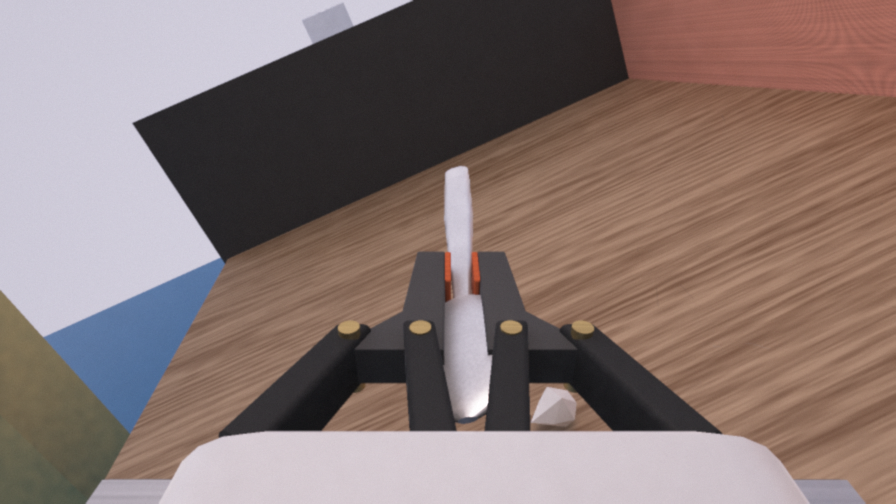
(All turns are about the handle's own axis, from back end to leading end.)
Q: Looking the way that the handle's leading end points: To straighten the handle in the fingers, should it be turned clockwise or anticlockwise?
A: clockwise

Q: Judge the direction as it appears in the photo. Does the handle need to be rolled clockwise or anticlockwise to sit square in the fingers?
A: clockwise

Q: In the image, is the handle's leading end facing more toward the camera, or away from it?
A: away

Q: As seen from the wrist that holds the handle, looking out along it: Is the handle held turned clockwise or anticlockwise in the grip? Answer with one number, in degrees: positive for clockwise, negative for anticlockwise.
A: -16

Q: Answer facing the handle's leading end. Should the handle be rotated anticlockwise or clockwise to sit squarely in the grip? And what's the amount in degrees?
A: 16° anticlockwise
